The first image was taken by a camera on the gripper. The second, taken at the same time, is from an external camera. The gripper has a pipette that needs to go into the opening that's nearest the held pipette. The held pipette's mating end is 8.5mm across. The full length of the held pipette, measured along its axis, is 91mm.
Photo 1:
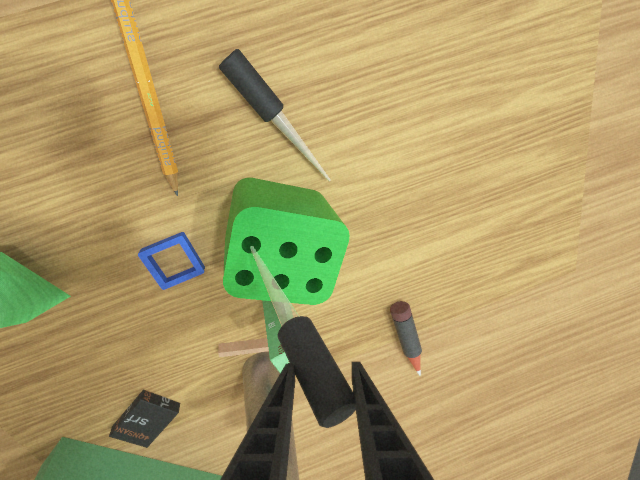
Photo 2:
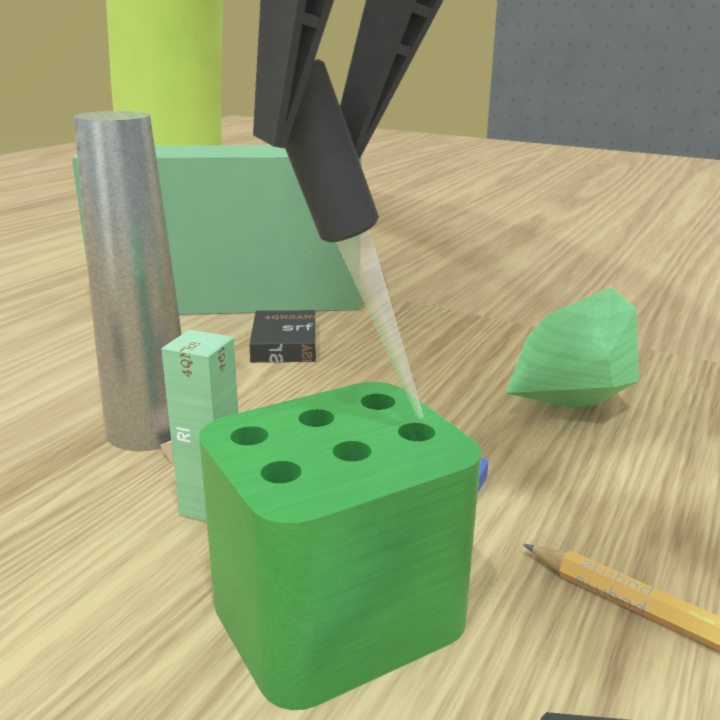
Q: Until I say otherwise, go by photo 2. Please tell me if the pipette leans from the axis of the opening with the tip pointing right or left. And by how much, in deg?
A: 20° right
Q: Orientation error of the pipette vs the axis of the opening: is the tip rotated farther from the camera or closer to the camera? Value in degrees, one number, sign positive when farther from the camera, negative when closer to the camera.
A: +2
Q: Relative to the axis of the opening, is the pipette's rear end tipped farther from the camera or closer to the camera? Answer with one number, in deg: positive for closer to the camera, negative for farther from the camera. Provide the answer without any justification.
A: +2
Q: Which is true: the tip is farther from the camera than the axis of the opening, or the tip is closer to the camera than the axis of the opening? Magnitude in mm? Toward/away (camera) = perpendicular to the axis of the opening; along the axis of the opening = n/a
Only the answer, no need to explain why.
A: 1 mm closer
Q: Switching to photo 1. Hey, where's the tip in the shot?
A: (251, 247)
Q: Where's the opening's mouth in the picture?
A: (251, 244)
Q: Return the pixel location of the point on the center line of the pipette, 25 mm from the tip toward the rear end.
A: (269, 280)
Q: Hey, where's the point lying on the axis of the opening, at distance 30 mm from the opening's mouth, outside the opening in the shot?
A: (254, 274)
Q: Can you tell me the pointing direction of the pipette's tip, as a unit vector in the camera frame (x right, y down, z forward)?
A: [-0.45, -0.59, 0.67]
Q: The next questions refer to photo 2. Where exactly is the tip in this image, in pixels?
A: (420, 416)
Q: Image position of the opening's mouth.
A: (416, 431)
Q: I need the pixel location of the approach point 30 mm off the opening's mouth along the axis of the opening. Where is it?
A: (421, 327)
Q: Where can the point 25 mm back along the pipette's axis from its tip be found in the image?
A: (389, 334)
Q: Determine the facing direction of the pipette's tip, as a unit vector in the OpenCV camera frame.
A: [0.34, 0.85, 0.40]
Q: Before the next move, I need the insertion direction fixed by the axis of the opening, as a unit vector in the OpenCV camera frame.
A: [-0.01, 0.91, 0.42]
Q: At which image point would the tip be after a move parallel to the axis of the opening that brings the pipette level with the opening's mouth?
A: (419, 433)
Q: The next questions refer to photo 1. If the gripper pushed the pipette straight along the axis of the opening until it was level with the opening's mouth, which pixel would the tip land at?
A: (251, 243)
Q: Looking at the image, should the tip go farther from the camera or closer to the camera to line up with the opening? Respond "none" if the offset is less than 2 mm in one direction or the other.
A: none
